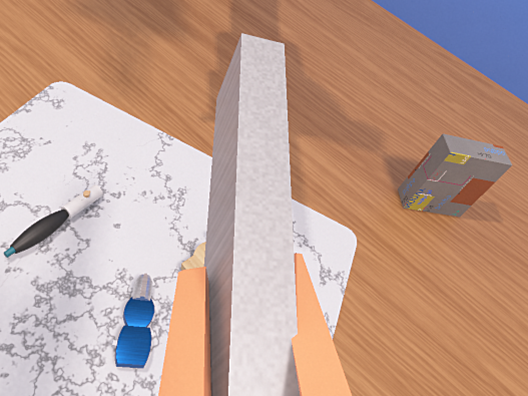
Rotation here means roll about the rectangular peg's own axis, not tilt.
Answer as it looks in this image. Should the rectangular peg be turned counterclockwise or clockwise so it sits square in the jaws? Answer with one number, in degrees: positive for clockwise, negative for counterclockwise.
-20

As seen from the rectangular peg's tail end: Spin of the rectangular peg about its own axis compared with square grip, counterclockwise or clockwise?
clockwise

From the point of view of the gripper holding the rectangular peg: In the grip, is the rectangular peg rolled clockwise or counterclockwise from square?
clockwise
